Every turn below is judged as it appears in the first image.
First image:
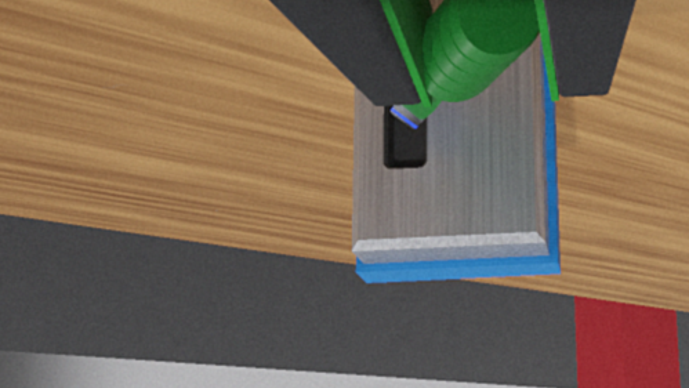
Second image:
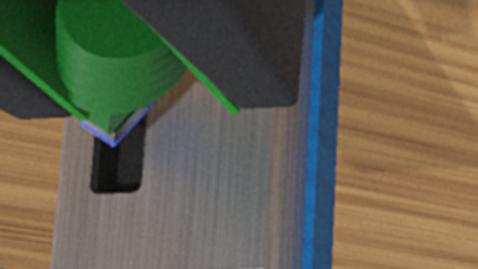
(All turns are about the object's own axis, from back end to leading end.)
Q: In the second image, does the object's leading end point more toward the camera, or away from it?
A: Away

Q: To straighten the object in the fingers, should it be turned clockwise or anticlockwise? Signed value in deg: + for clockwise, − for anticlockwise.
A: -31
